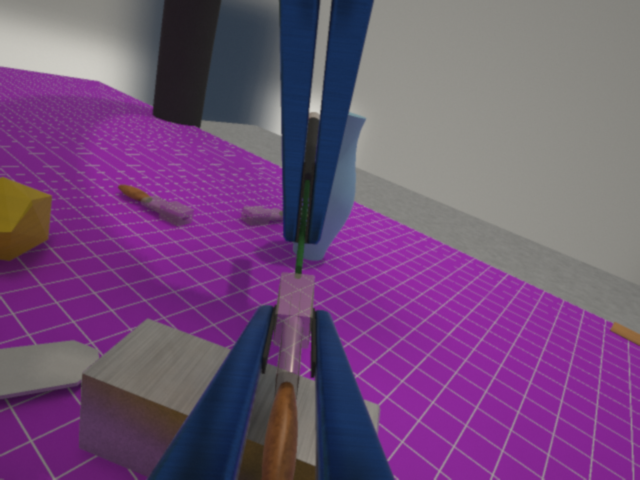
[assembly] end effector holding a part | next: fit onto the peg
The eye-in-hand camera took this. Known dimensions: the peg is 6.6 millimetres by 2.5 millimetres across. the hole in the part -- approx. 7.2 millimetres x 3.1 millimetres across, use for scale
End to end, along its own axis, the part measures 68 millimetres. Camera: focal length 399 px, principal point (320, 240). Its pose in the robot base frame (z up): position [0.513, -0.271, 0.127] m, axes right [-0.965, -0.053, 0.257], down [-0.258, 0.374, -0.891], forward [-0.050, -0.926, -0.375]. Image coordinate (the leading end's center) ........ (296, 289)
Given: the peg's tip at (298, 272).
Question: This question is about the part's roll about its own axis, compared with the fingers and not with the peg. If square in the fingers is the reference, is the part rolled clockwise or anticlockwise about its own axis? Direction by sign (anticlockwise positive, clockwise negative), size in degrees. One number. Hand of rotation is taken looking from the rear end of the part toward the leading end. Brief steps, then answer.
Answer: Across its leading end, its midline runs from (280, 287) to (312, 290)
Square in the fingers, that would run from (280, 287) to (312, 290)
So it's rolled about 0°
=> 0

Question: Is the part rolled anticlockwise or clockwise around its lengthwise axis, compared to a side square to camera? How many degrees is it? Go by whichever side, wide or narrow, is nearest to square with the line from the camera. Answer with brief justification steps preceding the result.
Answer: Across its leading end, its midline runs from (280, 287) to (312, 290)
Square to the camera, that would run from (280, 287) to (312, 290)
So it's rolled about 0°
=> 0°

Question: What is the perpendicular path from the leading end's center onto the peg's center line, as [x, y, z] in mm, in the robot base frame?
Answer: [0.0, 0.0, 0.0]

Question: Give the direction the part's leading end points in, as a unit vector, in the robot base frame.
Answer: [0.09, -0.96, 0.27]

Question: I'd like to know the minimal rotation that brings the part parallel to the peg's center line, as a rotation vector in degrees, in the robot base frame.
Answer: [0, 0, 0]

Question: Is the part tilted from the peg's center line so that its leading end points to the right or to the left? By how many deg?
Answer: 0°

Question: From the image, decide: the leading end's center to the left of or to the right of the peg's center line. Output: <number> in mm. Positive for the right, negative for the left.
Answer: 0.0
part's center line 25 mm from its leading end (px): (290, 350)
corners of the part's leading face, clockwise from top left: (281, 271), (315, 274), (310, 305), (279, 302)
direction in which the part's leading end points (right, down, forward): [0.03, -0.62, 0.78]
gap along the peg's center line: 8.5 mm
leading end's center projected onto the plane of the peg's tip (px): (298, 272)
